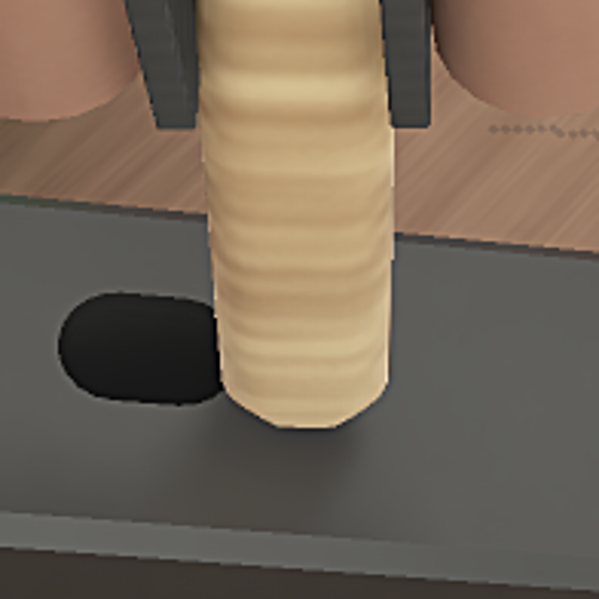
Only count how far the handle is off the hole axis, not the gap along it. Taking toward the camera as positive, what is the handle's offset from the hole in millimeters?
1.6 mm
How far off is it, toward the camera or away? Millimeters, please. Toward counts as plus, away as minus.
+1.6 mm
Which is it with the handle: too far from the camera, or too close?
Too close to the camera, 1.6 mm.
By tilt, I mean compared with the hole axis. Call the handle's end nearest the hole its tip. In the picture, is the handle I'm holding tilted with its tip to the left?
No
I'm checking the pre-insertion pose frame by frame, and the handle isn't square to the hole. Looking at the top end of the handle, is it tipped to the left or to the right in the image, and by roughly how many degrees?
To the left, about 9°
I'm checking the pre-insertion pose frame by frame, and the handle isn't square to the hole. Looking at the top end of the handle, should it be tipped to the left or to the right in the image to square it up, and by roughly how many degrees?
To the right, about 9°
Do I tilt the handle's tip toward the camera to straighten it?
No.
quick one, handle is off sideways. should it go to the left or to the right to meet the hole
to the left
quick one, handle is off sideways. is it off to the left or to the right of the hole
to the right
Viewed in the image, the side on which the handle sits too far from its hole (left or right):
Right
